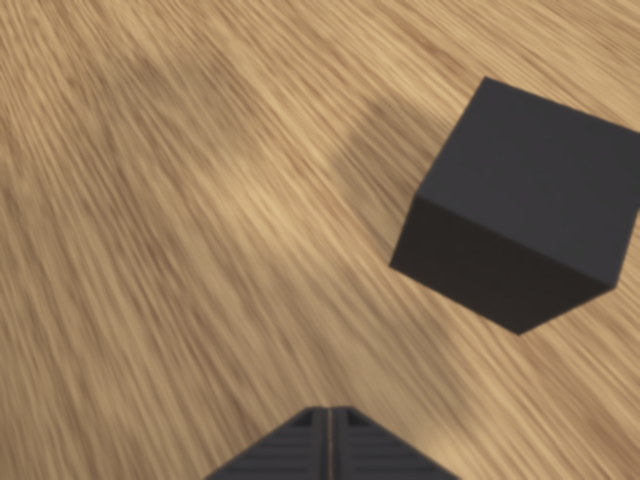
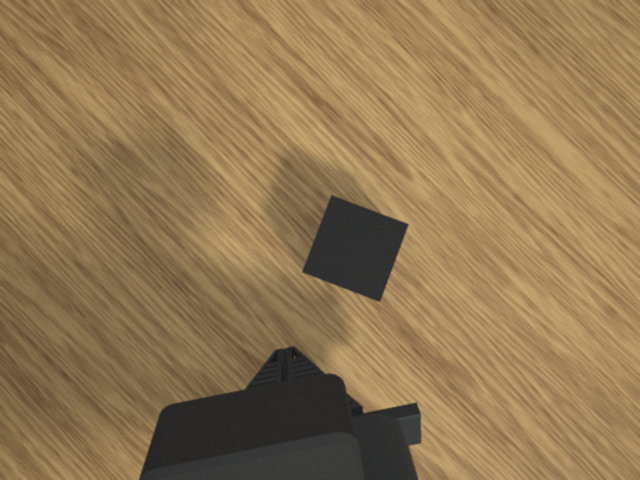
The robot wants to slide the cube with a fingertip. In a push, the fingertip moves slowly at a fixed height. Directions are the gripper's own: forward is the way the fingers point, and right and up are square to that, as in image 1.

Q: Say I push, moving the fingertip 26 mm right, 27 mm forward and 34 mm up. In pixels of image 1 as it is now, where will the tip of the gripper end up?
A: [424, 236]

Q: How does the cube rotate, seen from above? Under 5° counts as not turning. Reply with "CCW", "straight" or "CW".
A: CW
